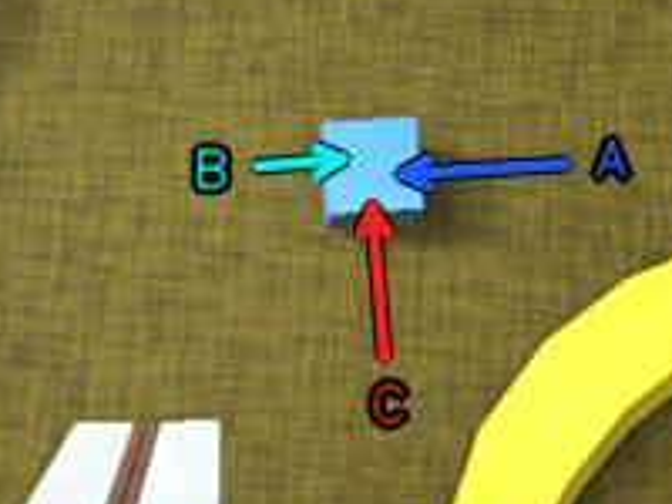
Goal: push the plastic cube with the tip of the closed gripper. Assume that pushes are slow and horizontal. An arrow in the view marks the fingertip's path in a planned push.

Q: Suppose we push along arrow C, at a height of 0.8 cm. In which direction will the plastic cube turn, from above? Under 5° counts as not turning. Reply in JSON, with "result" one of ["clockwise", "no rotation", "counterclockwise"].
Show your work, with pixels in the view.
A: The push goes from (384, 357) to (371, 207).
In the view, it goes mostly up.
The center of mass is at (369, 175).
The push's line passes through the center of mass.
Pushing up, through the center of mass, slides it with almost no turn.
Answer: {"result": "no rotation"}
